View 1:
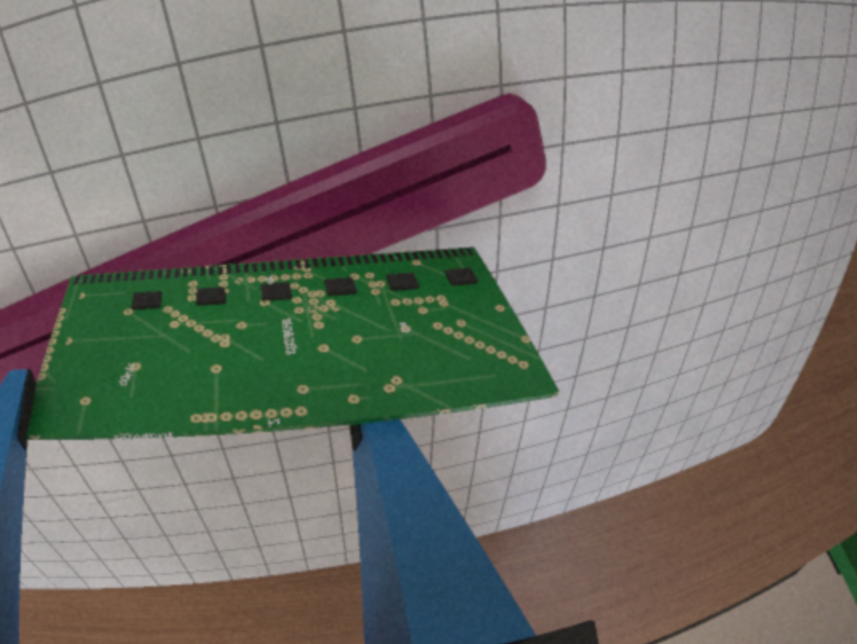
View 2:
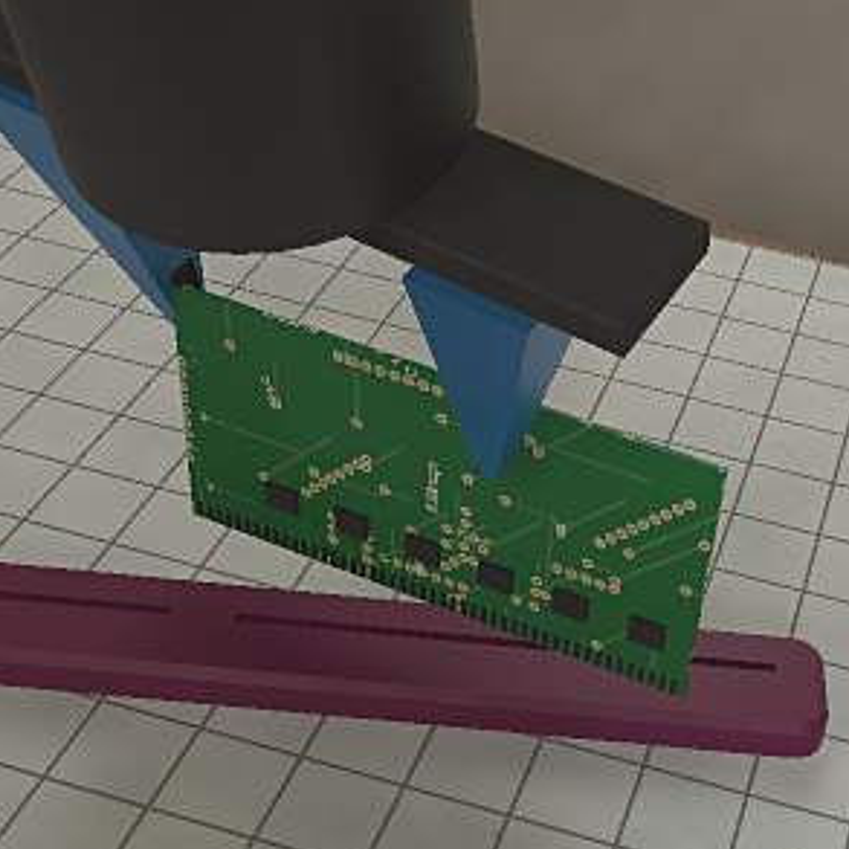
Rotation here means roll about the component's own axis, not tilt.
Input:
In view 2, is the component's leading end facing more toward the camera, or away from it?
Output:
away
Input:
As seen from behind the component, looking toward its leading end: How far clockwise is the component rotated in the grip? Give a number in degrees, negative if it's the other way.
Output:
-7
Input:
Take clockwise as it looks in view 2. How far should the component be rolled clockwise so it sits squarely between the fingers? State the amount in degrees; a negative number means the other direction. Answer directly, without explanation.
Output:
7
